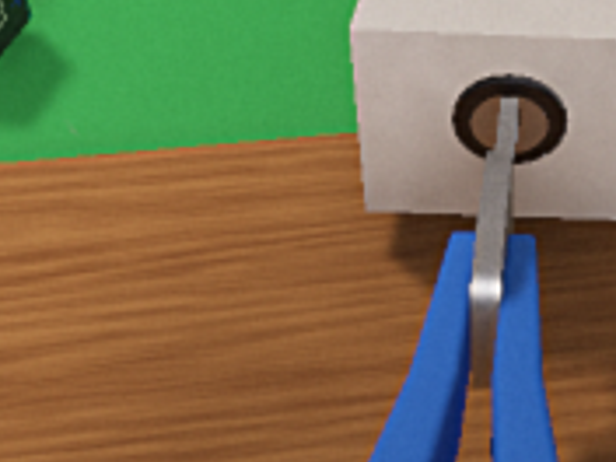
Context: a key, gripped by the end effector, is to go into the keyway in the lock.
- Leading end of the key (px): [510, 102]
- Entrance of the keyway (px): [509, 124]
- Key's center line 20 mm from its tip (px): [501, 193]

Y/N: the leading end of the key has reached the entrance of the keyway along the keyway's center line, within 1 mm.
Yes
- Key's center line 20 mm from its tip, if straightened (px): [501, 193]
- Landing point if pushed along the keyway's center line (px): [510, 101]
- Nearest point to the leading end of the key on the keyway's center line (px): [509, 125]

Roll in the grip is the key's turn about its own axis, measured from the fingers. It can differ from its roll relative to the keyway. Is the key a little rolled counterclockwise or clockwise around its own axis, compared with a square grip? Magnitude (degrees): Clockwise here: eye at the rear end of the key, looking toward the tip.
0.3° clockwise

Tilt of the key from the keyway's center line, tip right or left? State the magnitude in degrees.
0.0°

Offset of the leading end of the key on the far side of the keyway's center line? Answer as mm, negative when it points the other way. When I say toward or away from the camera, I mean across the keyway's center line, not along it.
-5.3

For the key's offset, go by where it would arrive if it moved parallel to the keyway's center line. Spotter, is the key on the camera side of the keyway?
Yes
